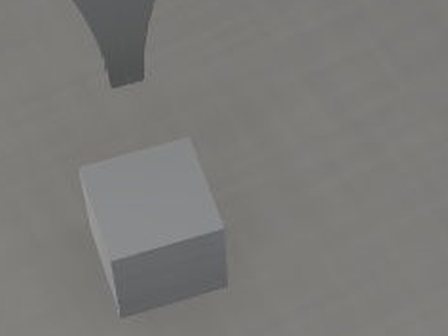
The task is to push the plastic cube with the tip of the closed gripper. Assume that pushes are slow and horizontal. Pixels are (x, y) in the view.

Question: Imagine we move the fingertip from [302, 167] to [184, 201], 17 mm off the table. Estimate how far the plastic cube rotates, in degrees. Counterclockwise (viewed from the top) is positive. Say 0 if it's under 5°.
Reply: 0
